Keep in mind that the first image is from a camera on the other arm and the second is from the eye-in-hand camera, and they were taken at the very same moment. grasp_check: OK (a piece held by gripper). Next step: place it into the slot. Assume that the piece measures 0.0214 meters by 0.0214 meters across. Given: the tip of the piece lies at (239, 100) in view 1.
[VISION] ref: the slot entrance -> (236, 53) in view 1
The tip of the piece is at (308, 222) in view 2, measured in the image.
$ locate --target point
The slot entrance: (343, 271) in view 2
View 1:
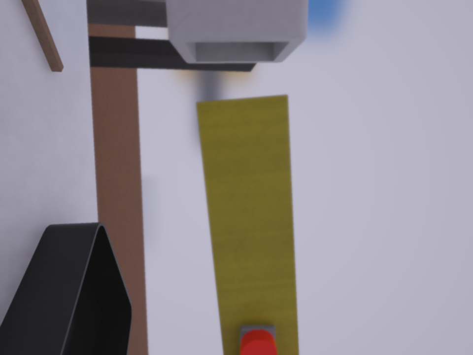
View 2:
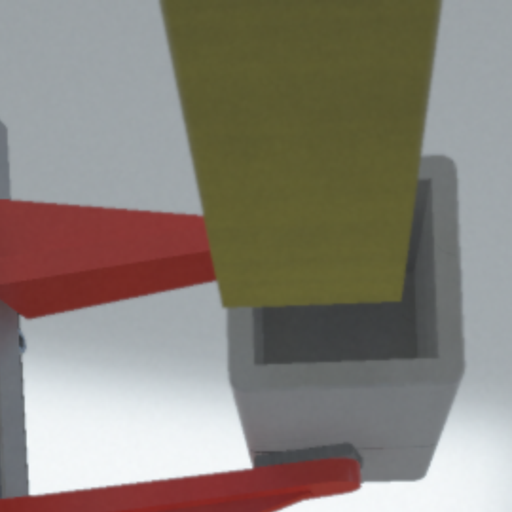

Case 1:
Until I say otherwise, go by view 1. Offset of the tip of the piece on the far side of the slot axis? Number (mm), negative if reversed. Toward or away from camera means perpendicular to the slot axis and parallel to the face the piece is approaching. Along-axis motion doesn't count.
-4.3

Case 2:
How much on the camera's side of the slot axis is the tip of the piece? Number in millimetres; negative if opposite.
4.3

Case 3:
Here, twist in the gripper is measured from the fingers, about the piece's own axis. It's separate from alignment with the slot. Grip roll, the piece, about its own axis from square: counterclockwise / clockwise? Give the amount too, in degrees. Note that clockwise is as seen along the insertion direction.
0 degrees

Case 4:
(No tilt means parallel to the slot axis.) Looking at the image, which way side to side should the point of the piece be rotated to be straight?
Right

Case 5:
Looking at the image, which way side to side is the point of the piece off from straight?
Left

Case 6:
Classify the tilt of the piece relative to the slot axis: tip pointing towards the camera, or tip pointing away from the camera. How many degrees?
0 degrees
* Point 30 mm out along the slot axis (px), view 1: (237, 162)
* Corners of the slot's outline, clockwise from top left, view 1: (184, 42), (290, 41), (273, 61), (196, 61)
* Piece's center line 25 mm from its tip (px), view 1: (246, 190)
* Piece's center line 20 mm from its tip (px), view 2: (305, 116)
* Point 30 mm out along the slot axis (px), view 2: (347, 148)
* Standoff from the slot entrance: 12.7 mm
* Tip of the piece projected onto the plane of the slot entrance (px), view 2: (310, 267)
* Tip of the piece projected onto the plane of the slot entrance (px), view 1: (239, 49)
